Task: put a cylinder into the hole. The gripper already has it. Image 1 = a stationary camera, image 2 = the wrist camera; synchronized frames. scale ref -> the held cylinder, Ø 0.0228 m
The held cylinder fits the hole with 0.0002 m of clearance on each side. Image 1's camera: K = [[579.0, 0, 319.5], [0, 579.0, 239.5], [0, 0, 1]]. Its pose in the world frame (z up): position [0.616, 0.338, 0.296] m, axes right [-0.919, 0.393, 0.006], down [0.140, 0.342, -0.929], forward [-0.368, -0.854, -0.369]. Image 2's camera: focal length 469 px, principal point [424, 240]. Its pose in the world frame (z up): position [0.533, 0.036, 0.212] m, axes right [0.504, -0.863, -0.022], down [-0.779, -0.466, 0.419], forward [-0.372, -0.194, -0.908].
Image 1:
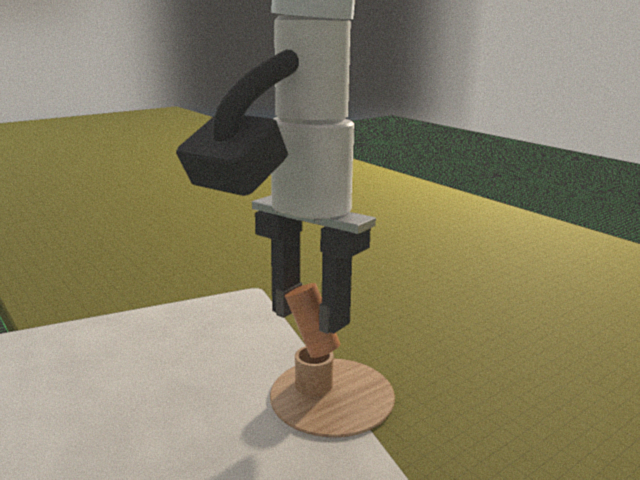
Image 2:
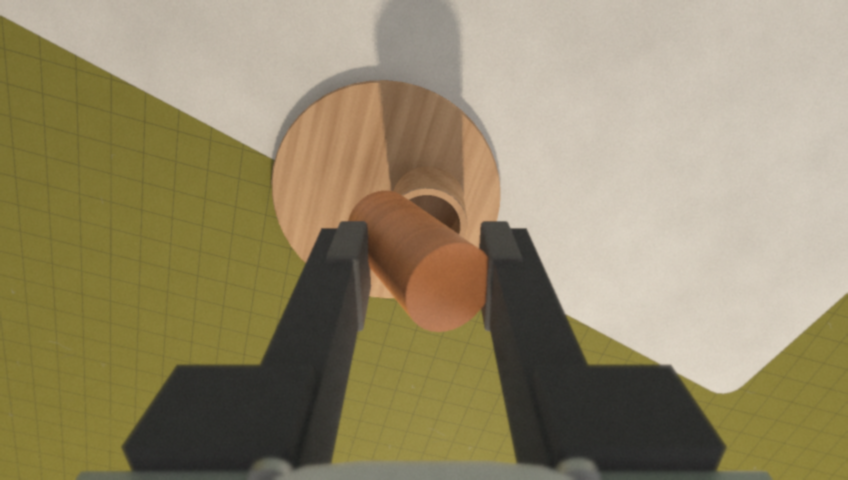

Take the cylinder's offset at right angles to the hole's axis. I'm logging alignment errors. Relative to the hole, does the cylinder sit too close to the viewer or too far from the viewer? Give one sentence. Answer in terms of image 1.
It sits too close to the viewer.
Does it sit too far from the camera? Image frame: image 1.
No.
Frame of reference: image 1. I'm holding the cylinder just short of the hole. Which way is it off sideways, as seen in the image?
Right.
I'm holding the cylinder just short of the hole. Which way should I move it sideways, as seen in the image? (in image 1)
Left.
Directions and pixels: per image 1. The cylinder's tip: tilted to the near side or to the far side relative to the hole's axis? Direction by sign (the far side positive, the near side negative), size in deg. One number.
-15
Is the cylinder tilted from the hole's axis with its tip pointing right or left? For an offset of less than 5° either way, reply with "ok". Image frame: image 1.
Right
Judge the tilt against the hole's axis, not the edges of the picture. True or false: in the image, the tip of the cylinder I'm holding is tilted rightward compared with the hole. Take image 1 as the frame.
True
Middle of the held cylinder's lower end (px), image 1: [325, 349]
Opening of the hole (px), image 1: [314, 355]
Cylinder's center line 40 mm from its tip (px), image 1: [303, 297]
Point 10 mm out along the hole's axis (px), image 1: [314, 343]
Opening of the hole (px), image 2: [426, 226]
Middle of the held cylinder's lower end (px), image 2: [382, 225]
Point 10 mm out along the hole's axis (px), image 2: [426, 238]
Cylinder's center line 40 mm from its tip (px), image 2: [439, 278]
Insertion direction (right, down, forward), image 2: [0.02, -0.42, 0.91]
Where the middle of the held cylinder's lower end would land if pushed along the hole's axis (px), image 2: [386, 210]
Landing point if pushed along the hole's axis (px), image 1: [324, 365]
